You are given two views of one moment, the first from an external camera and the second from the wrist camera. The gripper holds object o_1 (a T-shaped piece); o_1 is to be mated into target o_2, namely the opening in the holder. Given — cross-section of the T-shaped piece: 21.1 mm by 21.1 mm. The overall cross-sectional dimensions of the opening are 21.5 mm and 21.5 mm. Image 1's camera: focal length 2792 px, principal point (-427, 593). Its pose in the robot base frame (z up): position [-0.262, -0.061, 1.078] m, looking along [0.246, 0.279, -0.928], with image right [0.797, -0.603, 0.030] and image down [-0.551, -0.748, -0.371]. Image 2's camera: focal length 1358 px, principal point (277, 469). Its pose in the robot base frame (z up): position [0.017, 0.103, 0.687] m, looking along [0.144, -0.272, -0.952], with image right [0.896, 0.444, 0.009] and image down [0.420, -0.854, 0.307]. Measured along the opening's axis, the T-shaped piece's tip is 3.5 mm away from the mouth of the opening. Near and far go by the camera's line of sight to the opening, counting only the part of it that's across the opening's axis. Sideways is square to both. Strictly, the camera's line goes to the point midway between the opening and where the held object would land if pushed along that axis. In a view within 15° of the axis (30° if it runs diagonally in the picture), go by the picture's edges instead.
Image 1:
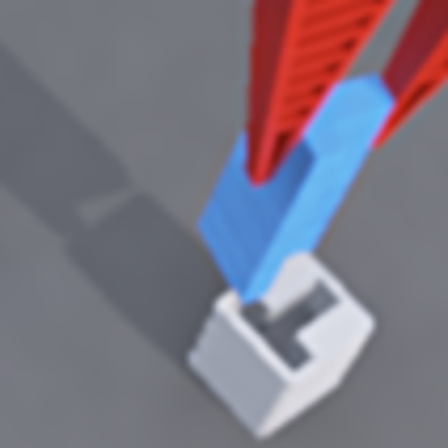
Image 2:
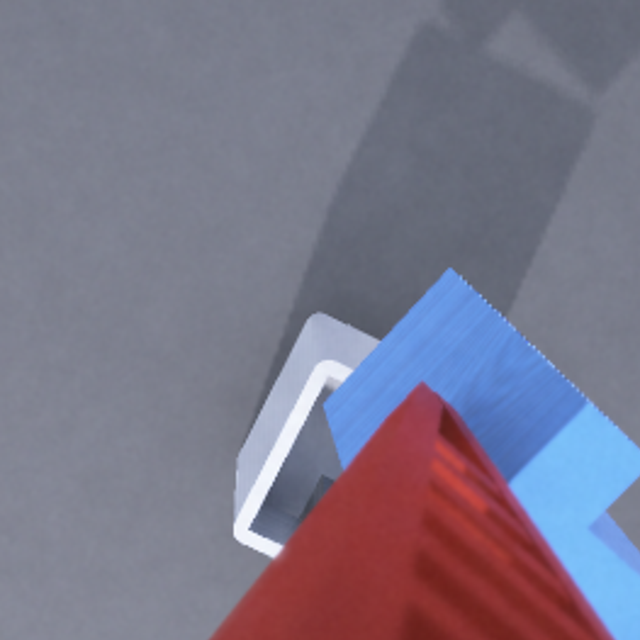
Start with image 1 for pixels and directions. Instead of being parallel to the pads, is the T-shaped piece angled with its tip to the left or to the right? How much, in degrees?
1 degree left
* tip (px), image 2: (451, 395)
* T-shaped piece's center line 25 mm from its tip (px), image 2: (495, 461)
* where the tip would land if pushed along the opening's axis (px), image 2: (447, 388)
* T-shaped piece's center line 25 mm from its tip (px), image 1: (293, 189)
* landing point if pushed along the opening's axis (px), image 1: (257, 257)
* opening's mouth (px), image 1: (295, 314)
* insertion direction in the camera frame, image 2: [-0.01, -0.31, 0.95]

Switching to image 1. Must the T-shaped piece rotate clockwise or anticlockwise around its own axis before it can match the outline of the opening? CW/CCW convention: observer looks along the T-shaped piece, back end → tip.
anticlockwise
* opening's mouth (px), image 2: (367, 491)

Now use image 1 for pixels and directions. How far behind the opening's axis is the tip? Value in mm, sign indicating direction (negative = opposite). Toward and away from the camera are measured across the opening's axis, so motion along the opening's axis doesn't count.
8

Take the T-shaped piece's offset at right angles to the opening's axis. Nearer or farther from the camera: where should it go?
nearer
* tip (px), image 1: (261, 250)
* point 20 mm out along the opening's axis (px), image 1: (321, 270)

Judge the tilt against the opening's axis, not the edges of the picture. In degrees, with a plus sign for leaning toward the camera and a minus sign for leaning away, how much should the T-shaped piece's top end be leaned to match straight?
+2°
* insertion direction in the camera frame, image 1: [-0.03, 0.37, 0.93]
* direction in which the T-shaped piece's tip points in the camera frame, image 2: [-0.05, -0.31, 0.95]

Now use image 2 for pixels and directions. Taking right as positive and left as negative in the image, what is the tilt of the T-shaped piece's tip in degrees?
-2°
